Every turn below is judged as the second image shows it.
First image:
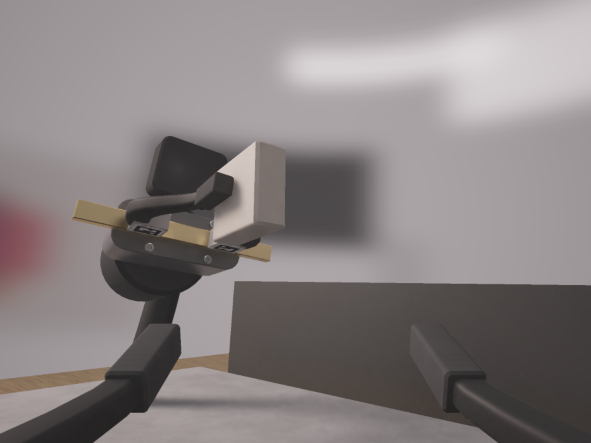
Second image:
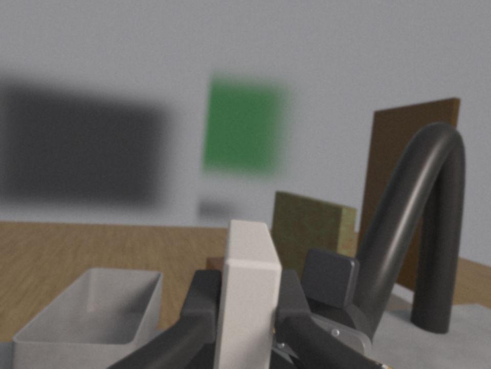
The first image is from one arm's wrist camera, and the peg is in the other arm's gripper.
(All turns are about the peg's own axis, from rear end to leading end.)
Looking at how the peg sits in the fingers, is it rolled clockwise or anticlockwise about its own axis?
clockwise

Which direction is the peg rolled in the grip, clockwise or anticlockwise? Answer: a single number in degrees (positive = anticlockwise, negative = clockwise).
-6
